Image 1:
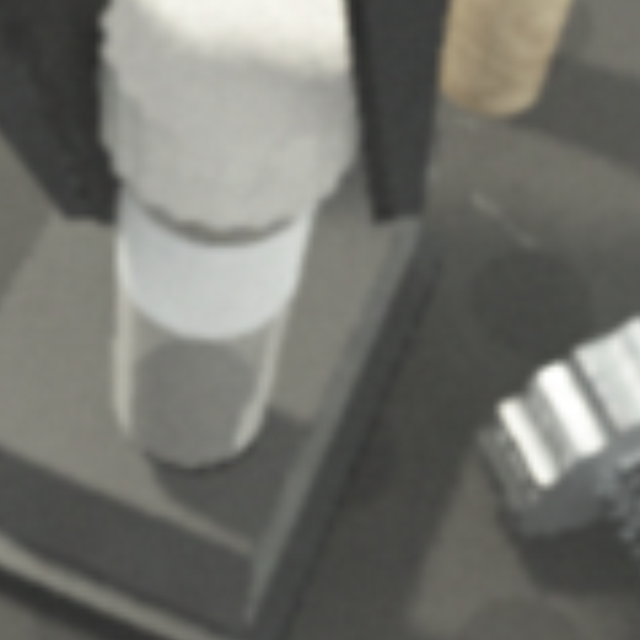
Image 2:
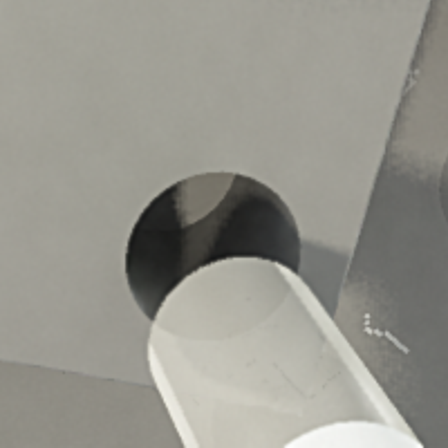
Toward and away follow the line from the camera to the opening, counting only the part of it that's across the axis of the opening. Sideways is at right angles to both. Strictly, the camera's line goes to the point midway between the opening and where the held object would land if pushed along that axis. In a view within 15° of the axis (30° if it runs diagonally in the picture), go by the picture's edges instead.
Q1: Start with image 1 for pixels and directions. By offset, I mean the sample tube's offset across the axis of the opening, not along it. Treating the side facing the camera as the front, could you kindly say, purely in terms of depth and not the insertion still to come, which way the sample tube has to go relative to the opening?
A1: Toward the back

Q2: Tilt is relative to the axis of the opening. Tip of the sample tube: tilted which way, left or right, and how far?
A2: 3° to the left
